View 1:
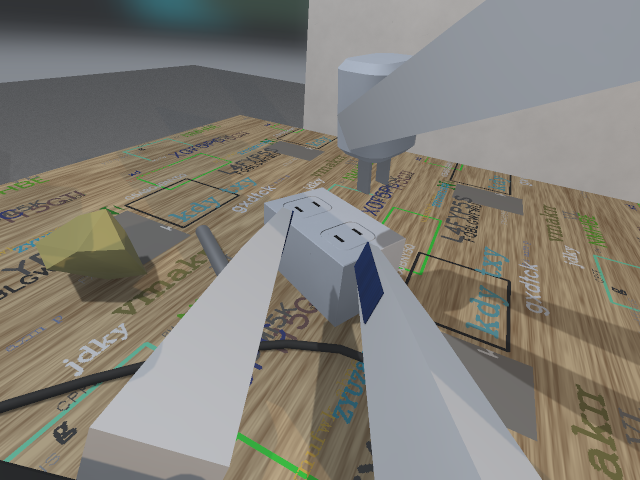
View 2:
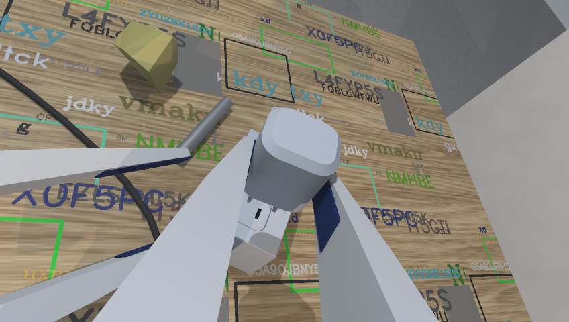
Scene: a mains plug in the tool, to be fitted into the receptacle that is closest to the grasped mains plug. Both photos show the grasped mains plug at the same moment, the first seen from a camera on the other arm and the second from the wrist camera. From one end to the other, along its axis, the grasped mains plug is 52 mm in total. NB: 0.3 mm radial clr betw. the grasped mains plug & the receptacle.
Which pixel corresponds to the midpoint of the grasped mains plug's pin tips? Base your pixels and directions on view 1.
(372, 187)
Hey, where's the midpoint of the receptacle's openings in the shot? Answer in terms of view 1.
(348, 235)
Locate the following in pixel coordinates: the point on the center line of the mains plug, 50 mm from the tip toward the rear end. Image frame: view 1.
(382, 64)
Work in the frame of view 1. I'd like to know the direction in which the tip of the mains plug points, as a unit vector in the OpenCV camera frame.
[0.01, 0.82, 0.58]
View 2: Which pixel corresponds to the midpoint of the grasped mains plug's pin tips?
(262, 201)
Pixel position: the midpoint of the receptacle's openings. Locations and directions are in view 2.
(248, 208)
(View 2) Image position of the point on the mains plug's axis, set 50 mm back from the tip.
(304, 138)
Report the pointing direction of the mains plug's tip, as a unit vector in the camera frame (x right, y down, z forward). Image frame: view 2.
[-0.35, 0.55, 0.76]
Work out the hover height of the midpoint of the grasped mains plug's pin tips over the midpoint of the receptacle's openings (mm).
32.3 mm
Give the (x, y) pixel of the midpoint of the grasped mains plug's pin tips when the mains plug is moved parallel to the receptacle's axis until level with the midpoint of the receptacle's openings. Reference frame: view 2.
(239, 225)
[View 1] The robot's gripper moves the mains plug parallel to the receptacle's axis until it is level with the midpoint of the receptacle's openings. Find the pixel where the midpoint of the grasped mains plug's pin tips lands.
(362, 246)
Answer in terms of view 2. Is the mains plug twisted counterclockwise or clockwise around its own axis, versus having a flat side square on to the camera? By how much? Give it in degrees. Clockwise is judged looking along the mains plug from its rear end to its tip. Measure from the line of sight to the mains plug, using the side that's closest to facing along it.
Counterclockwise, 15°
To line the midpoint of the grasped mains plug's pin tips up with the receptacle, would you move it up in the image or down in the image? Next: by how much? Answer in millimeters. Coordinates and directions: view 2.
Up, 10.8 mm
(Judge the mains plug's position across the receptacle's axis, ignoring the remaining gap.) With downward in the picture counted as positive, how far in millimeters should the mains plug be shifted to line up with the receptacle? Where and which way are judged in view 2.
-10.8 mm
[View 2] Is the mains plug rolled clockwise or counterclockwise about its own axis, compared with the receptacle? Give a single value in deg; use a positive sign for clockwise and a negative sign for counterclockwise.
-5
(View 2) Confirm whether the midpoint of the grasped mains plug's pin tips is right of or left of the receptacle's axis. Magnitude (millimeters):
Left, 4.5 mm
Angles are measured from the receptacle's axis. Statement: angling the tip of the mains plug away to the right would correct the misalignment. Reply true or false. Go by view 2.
false
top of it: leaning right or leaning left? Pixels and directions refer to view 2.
left
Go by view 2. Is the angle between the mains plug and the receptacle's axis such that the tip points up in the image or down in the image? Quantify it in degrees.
Down, 3°
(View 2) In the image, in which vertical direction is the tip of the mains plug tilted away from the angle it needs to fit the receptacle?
Down
